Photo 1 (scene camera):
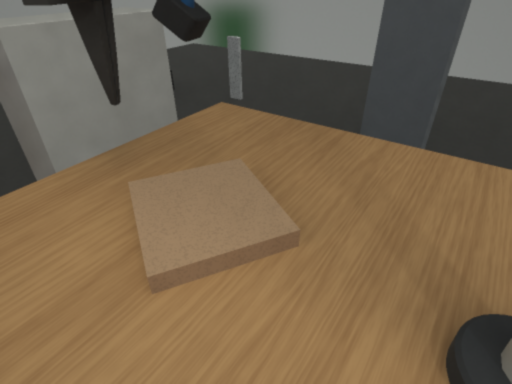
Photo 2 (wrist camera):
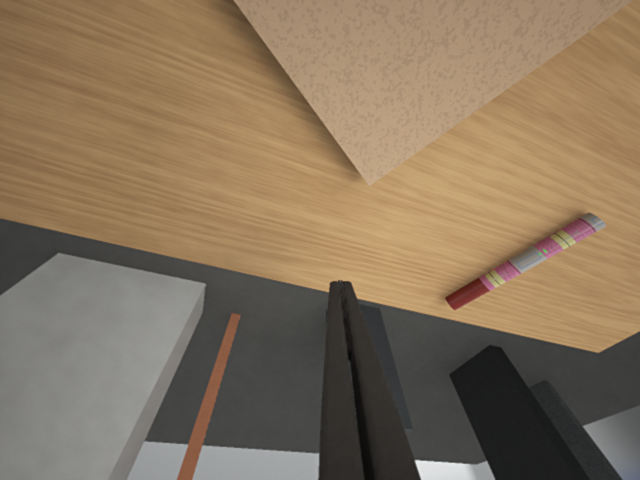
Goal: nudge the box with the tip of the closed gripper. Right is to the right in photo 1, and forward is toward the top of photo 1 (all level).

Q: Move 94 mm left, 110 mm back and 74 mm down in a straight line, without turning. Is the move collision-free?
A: Yes
